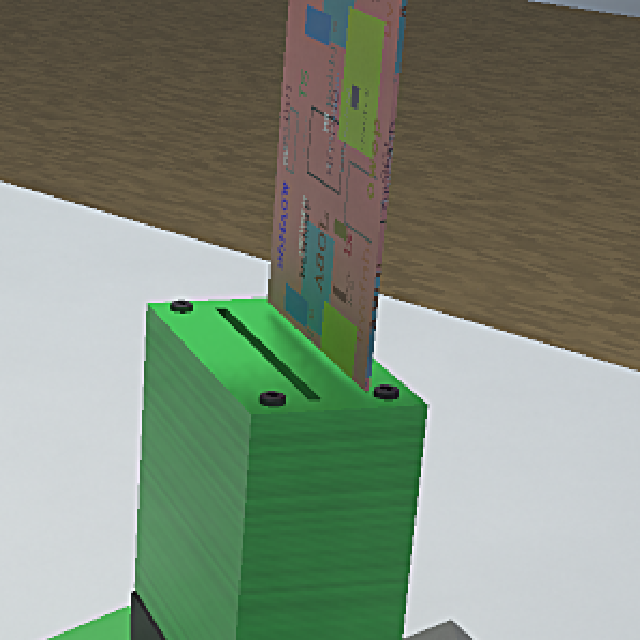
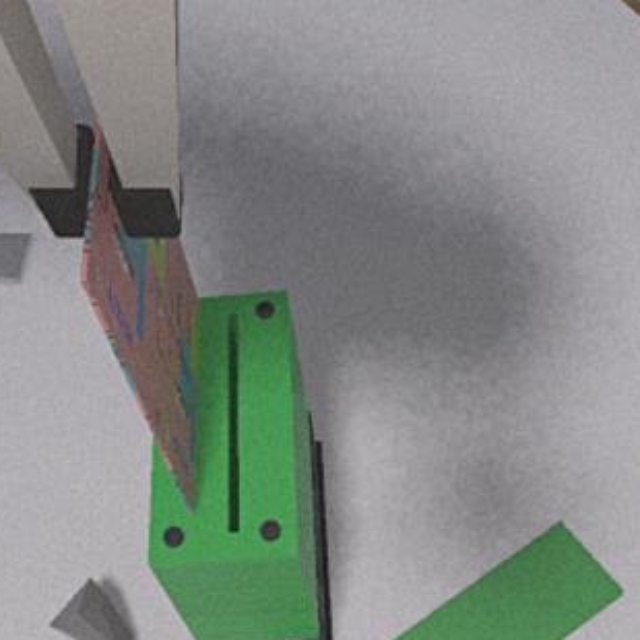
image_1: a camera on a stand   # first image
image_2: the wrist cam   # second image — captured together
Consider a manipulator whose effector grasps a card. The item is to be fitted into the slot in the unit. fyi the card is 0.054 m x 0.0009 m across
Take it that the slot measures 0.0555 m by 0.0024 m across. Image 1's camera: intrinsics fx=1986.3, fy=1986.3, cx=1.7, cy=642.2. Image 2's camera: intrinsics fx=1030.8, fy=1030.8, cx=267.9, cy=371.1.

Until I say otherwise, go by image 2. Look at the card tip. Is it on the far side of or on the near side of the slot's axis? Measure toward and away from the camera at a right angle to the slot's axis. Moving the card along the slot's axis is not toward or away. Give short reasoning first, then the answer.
Image 2: lower end at (195, 402), slot at (233, 416)
Image 1: lower end at (315, 344), slot at (264, 351)
Let g be the gap along the axis, d the offset away from image 2's camera, and s the offset to the right in image 2
s ≈ -7.1 mm
In image 2 it looks 5.5 mm out along the axis: 0.49 g + 0.87 d + 0.03 s = 5.5
In image 1 it looks 1.7 mm out along the axis: 0.95 g - 0.24 d - 0.18 s = 1.7
Solving: g = 1.8 mm, d = 5.5 mm
So: Far side
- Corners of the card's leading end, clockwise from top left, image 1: (269, 304), (273, 304), (366, 389), (361, 389)
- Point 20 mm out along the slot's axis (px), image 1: (272, 243)
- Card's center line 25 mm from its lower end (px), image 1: (326, 208)
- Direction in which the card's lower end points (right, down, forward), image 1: [-0.01, 0.90, 0.44]
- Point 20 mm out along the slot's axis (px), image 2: (219, 371)
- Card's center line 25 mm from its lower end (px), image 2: (173, 344)
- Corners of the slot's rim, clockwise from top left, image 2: (227, 313), (237, 312), (239, 532), (228, 532)
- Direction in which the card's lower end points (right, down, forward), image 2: [0.11, 0.50, 0.86]
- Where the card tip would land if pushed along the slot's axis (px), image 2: (196, 406)
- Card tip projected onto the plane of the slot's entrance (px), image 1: (314, 354)

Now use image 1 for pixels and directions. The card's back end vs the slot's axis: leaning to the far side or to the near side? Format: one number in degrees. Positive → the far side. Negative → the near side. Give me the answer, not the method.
0
